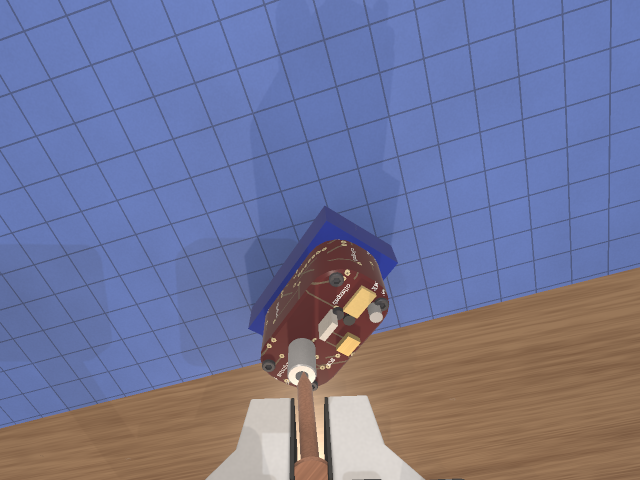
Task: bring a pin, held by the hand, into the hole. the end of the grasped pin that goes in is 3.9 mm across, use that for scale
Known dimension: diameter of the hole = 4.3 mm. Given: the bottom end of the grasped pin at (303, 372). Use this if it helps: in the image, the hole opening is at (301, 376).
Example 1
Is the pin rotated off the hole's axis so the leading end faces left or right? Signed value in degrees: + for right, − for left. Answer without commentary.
-2.2
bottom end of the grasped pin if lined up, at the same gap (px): (301, 413)
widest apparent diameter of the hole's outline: 13 px
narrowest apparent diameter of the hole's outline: 10 px
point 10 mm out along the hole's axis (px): (301, 400)
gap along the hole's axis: 15 mm
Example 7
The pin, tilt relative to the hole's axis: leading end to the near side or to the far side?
far side
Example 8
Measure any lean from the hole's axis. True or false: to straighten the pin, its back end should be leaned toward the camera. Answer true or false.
false
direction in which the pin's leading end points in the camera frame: [-0.06, -0.28, 0.96]
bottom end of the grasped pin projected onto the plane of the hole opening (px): (303, 337)
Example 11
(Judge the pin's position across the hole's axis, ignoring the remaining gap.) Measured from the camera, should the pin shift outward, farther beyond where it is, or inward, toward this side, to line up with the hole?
Outward
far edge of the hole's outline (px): (301, 381)
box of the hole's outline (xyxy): [295, 371, 308, 381]
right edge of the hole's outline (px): (308, 376)
